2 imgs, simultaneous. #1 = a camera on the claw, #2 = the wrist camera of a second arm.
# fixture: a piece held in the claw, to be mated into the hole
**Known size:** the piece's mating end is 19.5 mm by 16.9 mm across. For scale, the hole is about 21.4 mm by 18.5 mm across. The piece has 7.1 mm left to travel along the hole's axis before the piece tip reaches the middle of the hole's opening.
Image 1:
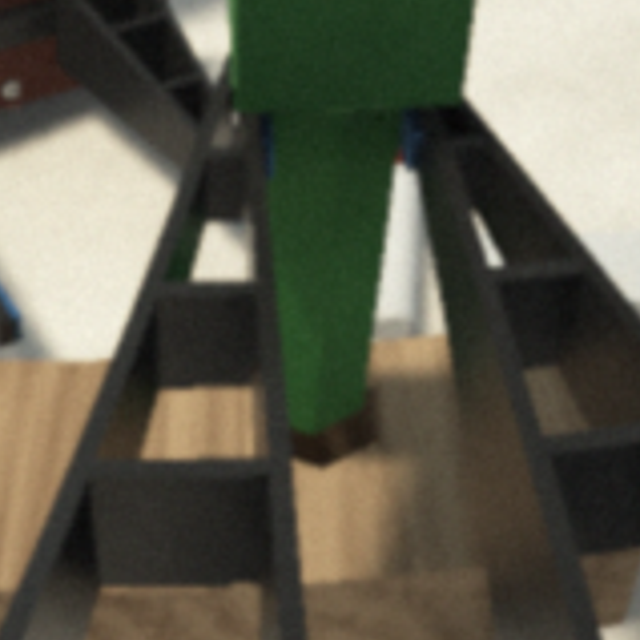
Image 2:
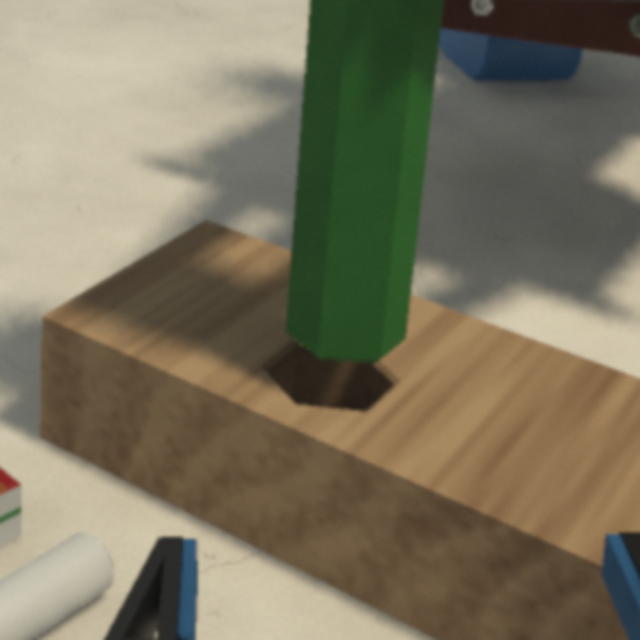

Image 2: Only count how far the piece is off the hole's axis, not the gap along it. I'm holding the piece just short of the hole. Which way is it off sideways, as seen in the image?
Right.
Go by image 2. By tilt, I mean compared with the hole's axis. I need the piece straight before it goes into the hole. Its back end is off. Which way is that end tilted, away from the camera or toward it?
Away from the camera.
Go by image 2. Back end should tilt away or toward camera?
toward
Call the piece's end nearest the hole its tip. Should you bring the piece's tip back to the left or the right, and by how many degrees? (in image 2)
The left, 2.7°
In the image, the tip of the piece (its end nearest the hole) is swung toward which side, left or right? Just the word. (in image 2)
right
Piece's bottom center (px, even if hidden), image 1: (307, 391)
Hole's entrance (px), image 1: (319, 418)
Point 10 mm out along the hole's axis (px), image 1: (317, 379)
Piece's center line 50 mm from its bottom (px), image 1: (327, 170)
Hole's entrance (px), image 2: (330, 373)
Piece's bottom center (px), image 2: (344, 341)
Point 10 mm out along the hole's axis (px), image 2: (337, 321)
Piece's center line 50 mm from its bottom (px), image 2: (373, 33)
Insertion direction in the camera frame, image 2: [-0.06, 0.89, 0.46]
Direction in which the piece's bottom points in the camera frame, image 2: [-0.04, 0.94, 0.35]
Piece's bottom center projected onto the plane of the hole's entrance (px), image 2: (339, 377)
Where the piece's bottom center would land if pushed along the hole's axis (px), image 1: (308, 419)
